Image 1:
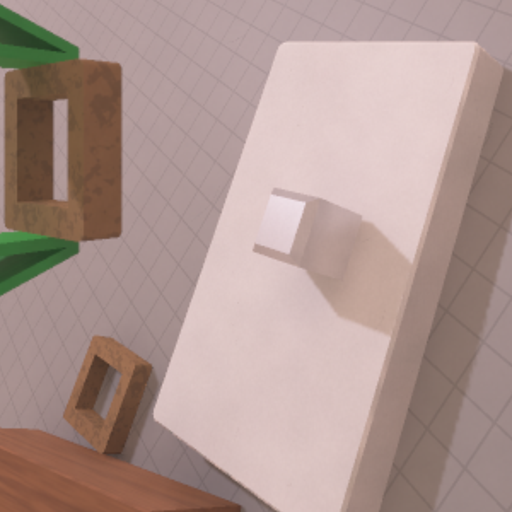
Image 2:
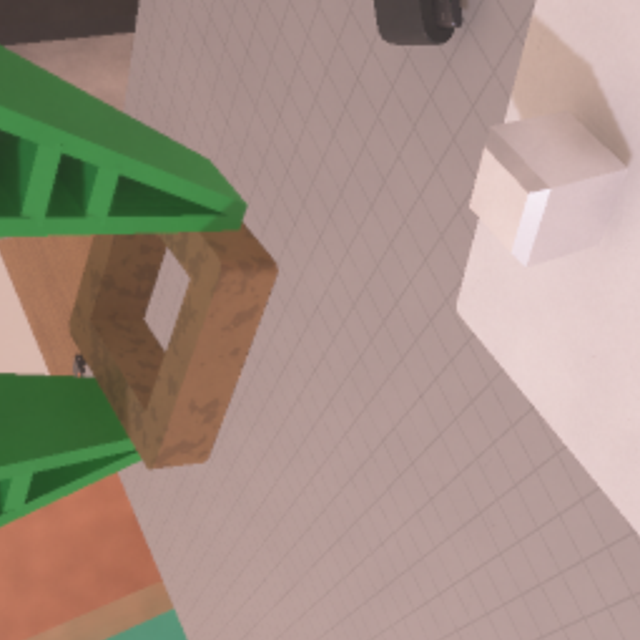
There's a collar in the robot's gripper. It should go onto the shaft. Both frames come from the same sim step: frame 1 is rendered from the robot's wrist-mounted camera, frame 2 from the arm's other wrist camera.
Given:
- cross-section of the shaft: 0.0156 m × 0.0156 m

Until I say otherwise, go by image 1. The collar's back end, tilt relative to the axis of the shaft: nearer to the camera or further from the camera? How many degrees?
3.8 degrees nearer
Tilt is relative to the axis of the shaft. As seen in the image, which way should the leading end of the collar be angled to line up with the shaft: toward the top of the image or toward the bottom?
bottom
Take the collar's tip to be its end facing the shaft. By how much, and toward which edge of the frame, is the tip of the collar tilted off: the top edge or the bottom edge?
18.5° toward the top edge
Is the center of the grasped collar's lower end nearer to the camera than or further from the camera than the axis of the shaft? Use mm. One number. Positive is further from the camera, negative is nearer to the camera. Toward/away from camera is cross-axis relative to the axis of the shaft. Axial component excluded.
3.3
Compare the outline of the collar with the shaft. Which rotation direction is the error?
Counterclockwise
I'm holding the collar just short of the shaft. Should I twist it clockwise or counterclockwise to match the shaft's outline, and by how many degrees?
Clockwise, 6.8 degrees.
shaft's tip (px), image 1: [279, 223]
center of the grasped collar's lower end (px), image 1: [79, 150]
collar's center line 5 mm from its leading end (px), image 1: [51, 150]
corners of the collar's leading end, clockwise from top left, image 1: [41, 75], [123, 61], [123, 238], [41, 225]
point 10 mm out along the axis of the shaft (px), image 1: [247, 211]
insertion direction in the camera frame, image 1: [0.63, 0.32, 0.70]
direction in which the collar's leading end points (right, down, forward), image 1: [0.66, 0.00, 0.75]
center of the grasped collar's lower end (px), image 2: [192, 301]
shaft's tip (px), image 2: [497, 200]
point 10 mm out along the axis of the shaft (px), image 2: [442, 214]
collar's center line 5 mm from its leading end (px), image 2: [151, 300]
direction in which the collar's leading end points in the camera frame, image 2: [0.66, 0.00, 0.75]
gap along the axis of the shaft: 48.3 mm
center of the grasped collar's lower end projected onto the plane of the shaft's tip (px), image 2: [509, 215]
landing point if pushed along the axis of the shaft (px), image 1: [270, 219]
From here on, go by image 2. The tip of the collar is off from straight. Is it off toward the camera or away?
away
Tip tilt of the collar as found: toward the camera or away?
As found, the tip is tilted 12.0° away from the camera.
